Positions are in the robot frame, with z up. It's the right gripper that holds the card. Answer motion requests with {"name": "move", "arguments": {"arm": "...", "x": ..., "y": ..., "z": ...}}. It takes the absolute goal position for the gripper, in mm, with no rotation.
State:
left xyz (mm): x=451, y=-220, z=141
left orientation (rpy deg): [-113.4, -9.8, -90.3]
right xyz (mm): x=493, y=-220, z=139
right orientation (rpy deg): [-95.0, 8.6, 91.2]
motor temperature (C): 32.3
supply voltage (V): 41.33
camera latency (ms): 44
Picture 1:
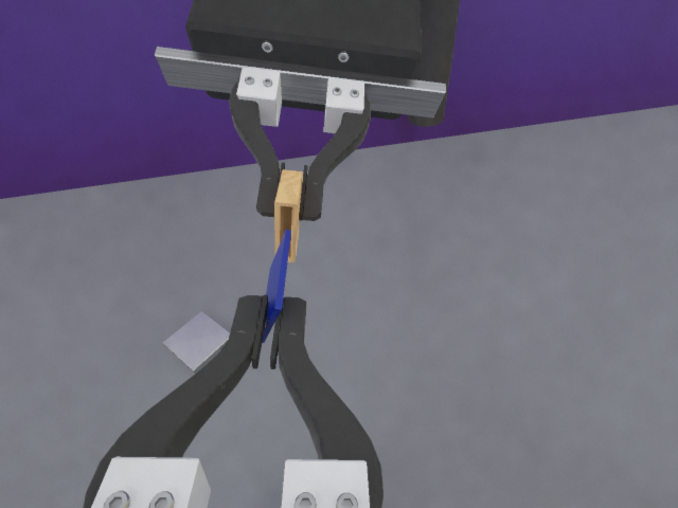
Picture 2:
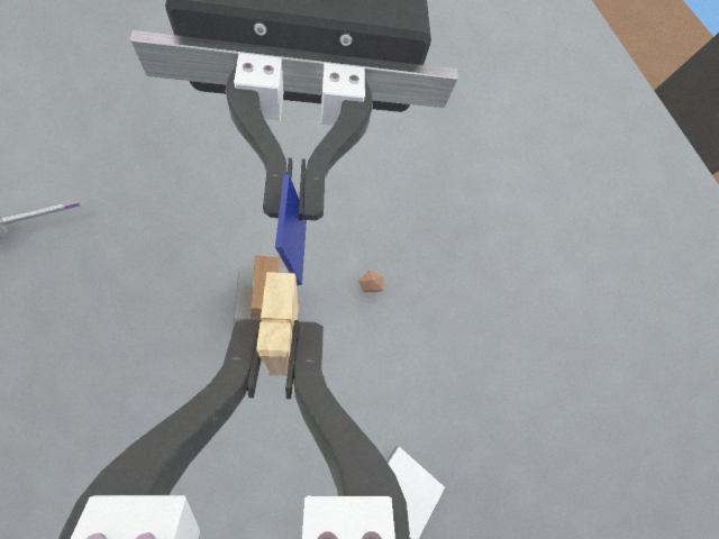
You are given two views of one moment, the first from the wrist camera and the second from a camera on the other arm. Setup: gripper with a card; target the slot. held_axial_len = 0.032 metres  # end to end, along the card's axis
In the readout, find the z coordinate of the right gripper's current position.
139
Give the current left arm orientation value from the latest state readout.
[-113.4, -9.8, -90.3]
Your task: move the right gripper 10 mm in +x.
{"name": "move", "arguments": {"arm": "right", "x": 503, "y": -220, "z": 139}}
